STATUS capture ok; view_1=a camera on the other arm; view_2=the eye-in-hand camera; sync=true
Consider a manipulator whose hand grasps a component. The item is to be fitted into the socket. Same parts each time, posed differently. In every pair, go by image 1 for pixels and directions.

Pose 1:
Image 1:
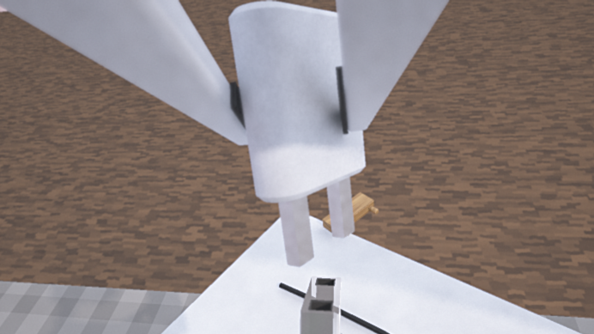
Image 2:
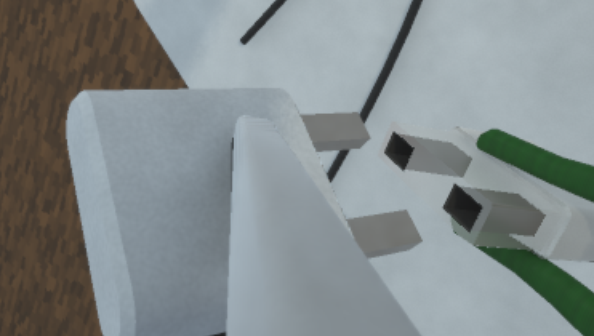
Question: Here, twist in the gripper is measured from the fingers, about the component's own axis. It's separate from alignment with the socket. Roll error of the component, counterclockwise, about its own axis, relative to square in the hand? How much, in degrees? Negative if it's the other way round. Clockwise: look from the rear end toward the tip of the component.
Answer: -29
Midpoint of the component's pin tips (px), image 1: [324, 247]
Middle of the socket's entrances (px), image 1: [323, 292]
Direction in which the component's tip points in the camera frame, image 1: [0.13, 0.96, 0.26]

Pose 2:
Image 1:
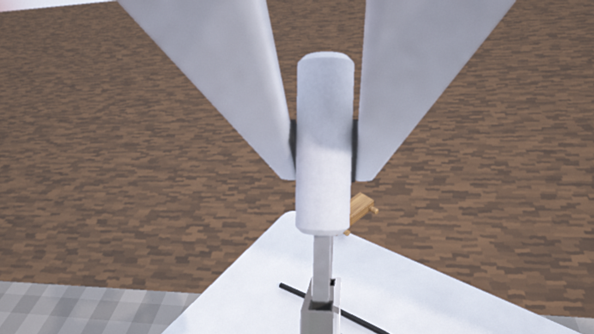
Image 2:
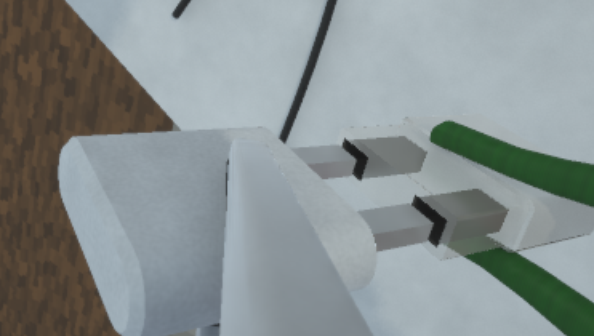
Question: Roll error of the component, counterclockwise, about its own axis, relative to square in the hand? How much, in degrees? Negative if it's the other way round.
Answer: 0
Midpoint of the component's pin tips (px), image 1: [323, 286]
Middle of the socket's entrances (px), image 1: [323, 292]
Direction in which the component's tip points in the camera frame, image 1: [-0.01, 0.99, 0.12]

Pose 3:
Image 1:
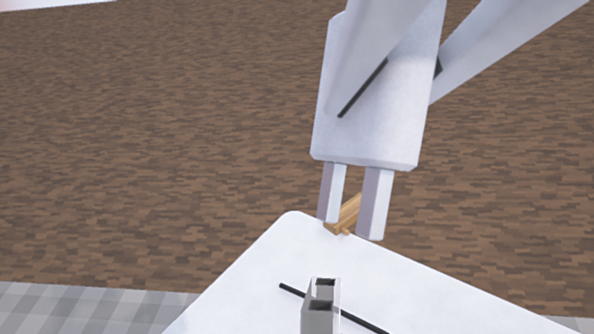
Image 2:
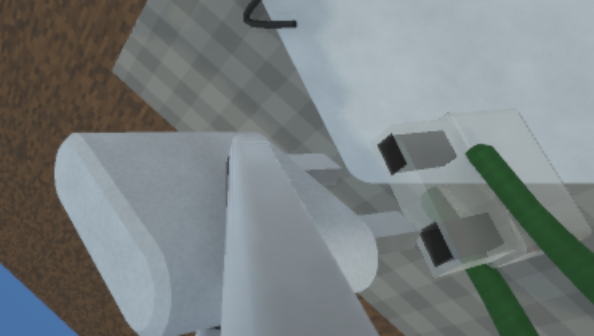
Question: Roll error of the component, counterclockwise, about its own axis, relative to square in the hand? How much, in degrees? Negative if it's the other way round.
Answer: 0
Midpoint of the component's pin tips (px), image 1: [345, 228]
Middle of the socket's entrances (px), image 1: [323, 292]
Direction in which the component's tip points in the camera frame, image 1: [-0.14, 0.98, 0.13]
